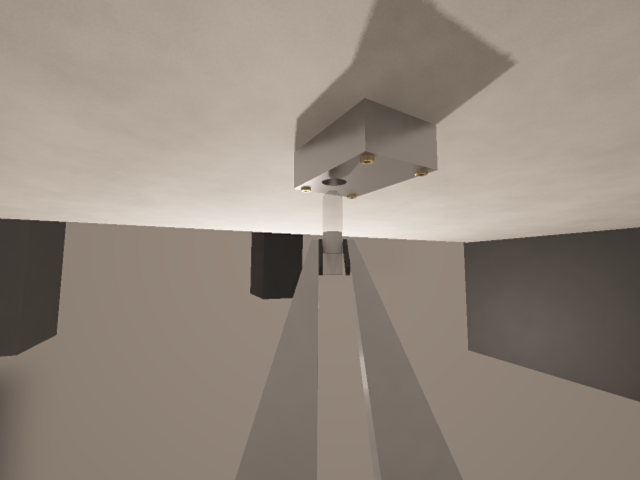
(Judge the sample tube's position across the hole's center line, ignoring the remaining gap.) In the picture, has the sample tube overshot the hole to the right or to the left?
It has overshot to the left.
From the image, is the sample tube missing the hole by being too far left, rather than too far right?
Yes
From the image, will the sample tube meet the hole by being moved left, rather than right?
No
